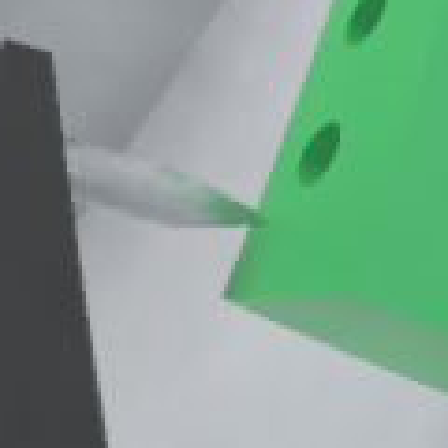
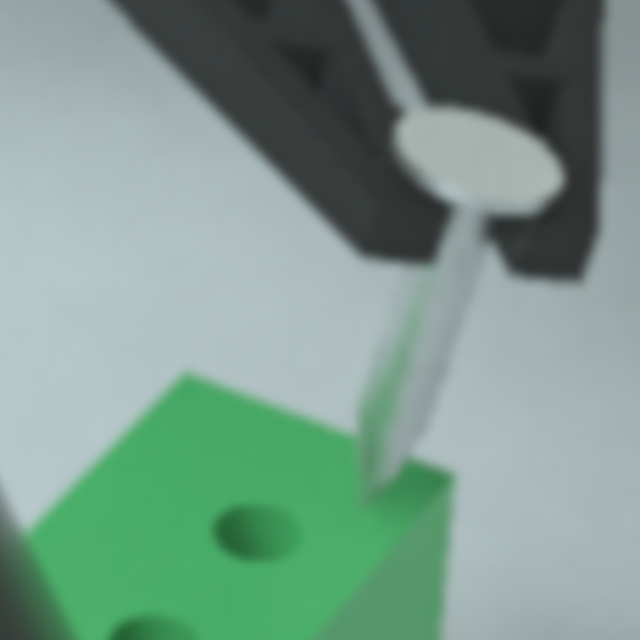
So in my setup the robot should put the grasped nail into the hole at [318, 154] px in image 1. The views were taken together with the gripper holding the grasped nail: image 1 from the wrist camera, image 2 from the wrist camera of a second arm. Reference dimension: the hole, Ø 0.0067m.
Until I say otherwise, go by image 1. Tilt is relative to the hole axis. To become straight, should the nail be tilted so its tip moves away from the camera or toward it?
It should be tilted so its tip moves away from the camera.
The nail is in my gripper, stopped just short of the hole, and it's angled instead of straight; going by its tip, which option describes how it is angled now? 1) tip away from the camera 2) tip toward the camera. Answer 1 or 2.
2
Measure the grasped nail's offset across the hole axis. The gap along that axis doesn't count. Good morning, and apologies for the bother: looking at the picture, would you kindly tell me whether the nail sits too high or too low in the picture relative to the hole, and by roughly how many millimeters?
Too low, by 8 mm
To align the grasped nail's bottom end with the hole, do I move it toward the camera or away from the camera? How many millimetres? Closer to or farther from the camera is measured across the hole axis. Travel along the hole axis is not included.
Toward, 3 mm
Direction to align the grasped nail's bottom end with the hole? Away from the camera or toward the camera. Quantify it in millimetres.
Toward, 3 mm
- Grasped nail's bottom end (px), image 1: (265, 221)
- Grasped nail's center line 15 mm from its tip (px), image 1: (112, 181)
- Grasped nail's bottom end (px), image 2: (363, 508)
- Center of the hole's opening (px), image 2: (258, 532)
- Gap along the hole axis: 0 mm
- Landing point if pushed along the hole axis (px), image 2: (362, 510)
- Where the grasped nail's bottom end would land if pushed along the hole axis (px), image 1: (268, 222)
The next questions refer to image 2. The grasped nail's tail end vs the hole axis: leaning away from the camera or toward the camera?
Away
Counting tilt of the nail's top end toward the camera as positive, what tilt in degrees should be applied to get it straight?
5°
